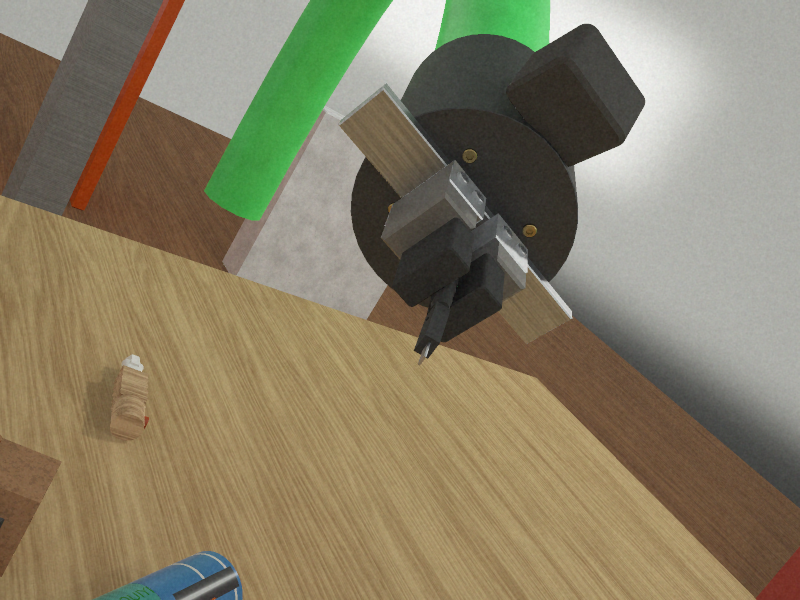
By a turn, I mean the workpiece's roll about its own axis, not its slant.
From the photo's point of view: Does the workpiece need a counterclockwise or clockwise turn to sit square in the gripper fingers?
Clockwise

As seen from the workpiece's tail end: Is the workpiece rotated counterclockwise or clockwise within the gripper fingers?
Clockwise

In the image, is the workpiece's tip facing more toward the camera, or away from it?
Toward

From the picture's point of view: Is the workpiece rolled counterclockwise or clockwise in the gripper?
Counterclockwise
